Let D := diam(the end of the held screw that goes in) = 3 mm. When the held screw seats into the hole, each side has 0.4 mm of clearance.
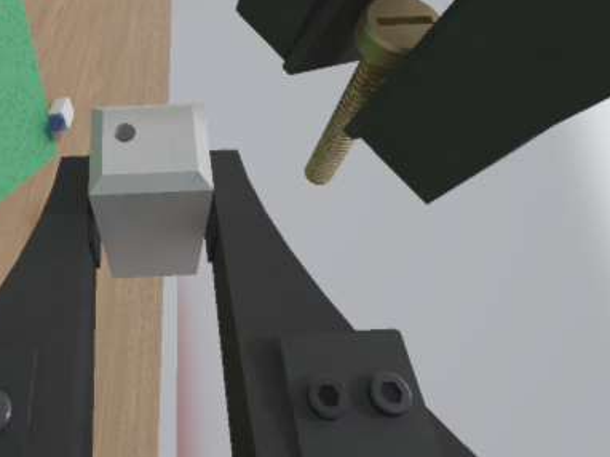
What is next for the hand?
Move the held screw 26 mm left and 18 mm to the far side. Then guide it straight in.
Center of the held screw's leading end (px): (317, 173)
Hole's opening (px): (124, 132)
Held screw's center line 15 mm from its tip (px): (365, 90)
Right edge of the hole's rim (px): (135, 133)
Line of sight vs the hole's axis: 32 degrees
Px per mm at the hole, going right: 5.7
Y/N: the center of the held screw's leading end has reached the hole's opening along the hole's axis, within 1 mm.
No
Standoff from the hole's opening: 26 mm
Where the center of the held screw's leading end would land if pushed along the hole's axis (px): (273, 252)
